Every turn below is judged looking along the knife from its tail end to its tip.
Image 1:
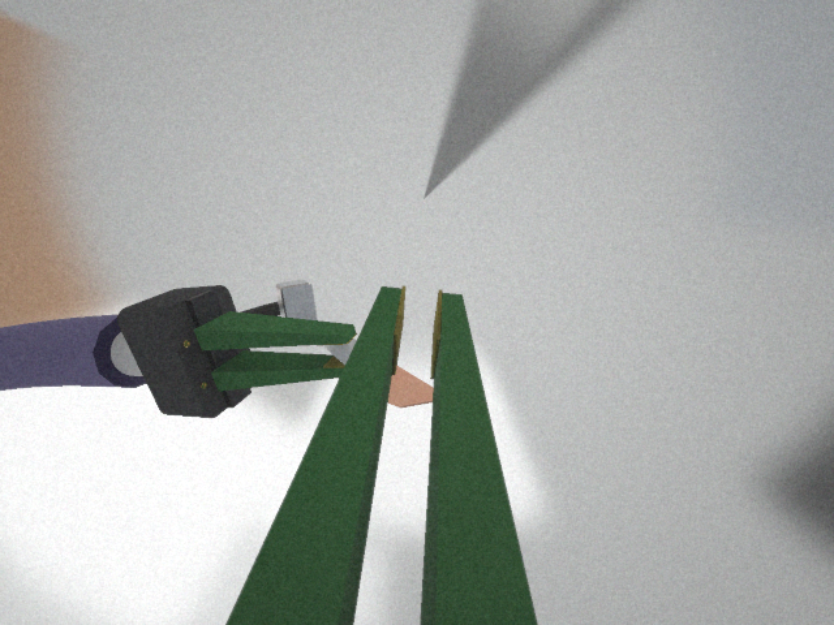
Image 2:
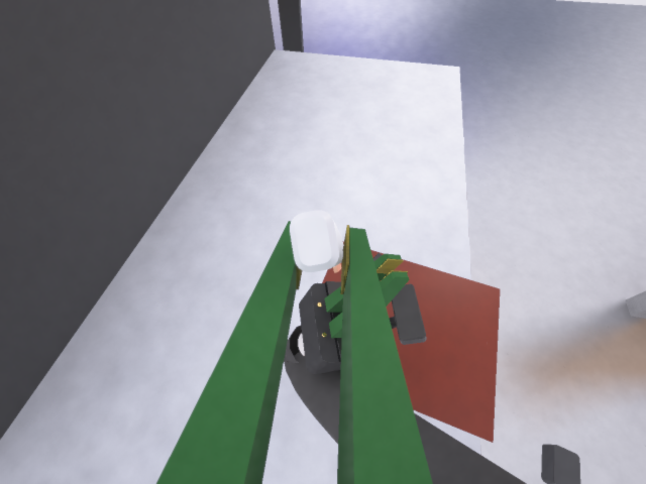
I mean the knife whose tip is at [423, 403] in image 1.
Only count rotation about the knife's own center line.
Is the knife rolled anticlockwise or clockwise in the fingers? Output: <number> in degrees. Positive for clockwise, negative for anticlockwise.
-16
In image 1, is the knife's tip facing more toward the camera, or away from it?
toward
